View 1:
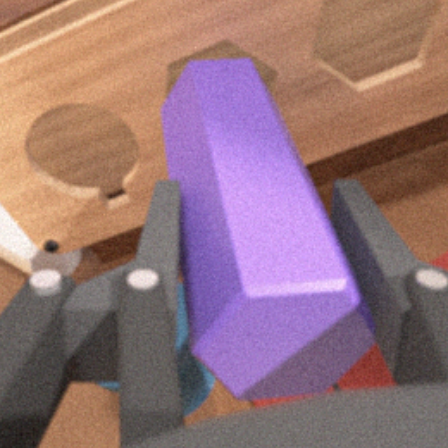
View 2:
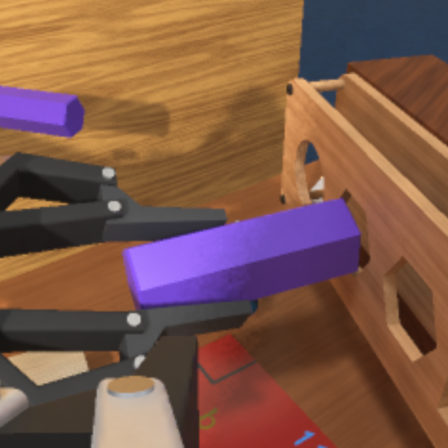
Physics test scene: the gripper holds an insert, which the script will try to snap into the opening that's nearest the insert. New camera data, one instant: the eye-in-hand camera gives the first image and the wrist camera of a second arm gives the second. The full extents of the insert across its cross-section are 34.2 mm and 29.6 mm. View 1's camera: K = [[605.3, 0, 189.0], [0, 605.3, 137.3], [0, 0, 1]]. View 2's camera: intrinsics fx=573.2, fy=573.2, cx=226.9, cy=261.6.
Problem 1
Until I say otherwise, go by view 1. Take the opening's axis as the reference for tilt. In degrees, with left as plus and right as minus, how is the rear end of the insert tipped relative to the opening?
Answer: -5.8°
